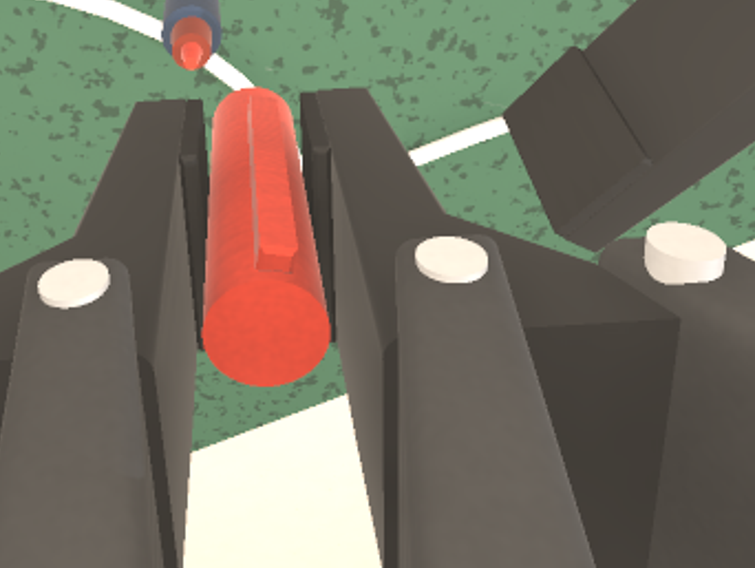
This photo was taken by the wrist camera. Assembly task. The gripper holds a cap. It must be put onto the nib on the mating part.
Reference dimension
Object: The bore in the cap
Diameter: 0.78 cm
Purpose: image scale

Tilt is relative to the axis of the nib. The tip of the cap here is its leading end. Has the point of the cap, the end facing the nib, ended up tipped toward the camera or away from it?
Away from it

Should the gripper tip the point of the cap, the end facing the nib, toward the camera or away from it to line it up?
Toward the camera

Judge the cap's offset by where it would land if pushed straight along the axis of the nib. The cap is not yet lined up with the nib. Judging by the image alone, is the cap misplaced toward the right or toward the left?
Toward the right

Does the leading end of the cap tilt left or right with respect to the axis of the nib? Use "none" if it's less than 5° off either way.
none

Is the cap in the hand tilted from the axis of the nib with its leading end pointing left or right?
Right

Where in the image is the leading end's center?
[252, 123]

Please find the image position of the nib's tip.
[191, 63]

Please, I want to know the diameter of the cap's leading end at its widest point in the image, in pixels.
80

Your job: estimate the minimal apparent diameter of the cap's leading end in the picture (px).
73

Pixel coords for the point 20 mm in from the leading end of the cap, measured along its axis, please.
[257, 197]

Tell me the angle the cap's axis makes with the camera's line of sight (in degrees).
24.2

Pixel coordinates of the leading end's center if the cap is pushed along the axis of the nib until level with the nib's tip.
[243, 60]
